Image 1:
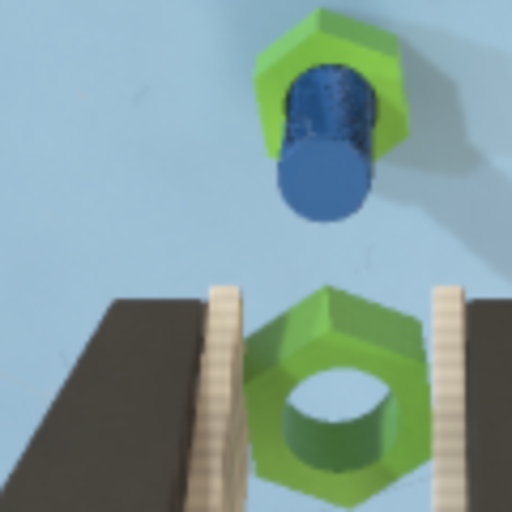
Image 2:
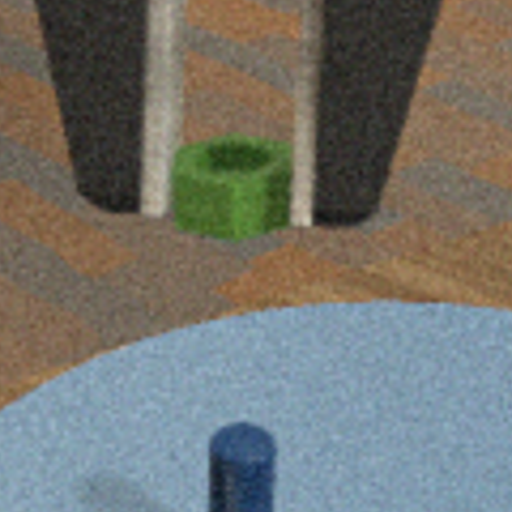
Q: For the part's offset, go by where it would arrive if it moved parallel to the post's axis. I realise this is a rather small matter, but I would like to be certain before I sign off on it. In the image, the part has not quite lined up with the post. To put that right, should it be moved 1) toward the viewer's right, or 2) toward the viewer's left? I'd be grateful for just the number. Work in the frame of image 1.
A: 2

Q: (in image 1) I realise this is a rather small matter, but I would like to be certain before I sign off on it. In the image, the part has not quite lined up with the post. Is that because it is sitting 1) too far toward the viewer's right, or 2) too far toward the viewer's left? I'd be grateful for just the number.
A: 1

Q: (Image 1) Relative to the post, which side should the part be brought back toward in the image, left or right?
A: Left

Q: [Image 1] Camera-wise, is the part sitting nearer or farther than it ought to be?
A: farther

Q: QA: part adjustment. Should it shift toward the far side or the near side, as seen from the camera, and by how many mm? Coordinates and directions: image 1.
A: Near side, 2 mm

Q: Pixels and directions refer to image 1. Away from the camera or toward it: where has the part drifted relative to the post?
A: Away from it

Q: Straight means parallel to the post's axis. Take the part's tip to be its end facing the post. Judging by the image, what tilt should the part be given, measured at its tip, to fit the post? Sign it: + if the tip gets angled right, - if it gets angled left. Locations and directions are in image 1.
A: 5°

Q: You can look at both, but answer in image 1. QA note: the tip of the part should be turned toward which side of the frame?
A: Right
